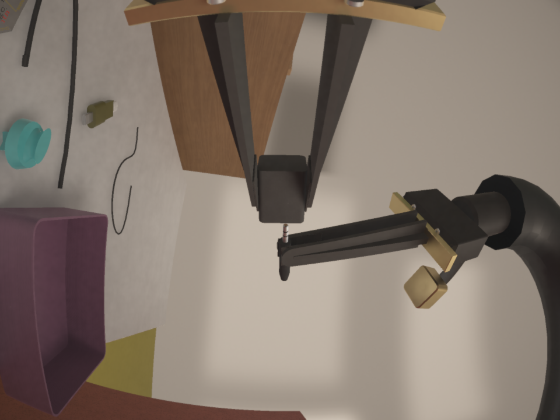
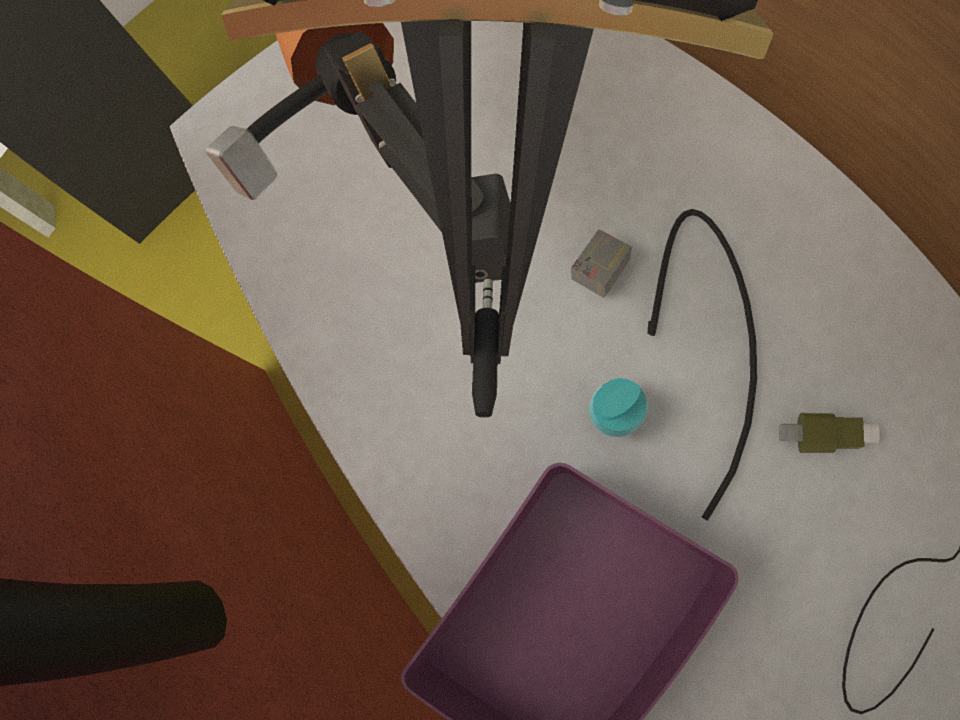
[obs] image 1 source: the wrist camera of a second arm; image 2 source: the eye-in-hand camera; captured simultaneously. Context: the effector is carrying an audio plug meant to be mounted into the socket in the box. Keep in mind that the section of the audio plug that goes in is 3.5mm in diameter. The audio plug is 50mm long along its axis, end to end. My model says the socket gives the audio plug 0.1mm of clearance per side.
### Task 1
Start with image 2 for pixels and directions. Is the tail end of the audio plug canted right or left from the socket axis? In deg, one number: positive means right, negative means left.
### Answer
0
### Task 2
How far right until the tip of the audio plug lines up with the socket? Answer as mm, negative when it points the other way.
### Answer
-3.1
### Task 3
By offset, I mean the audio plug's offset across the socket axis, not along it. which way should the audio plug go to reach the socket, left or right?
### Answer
left
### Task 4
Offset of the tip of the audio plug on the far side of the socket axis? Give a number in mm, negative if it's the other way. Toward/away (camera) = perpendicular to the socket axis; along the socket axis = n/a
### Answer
-11.4
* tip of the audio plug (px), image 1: x=285, y=224
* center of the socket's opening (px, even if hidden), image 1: x=268, y=215
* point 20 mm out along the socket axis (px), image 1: x=269, y=241
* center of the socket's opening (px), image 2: x=480, y=274
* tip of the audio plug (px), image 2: x=488, y=280
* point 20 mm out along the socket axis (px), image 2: x=478, y=318
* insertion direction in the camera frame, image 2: [0.03, -0.89, 0.46]
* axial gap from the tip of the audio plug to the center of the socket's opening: 11.3 mm
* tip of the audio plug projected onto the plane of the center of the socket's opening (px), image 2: x=489, y=256
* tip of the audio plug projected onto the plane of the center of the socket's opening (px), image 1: x=286, y=210
